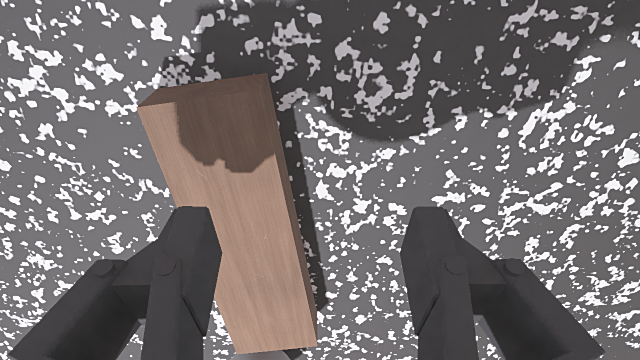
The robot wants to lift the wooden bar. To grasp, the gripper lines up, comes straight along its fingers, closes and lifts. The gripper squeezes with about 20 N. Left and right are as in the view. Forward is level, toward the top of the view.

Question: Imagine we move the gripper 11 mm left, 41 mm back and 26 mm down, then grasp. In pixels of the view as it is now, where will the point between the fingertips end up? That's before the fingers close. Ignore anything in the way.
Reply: (286, 268)

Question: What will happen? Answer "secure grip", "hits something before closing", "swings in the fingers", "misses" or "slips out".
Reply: misses

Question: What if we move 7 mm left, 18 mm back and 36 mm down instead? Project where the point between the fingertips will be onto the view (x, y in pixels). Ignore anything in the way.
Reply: (296, 210)

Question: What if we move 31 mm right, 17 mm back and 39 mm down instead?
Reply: (384, 203)
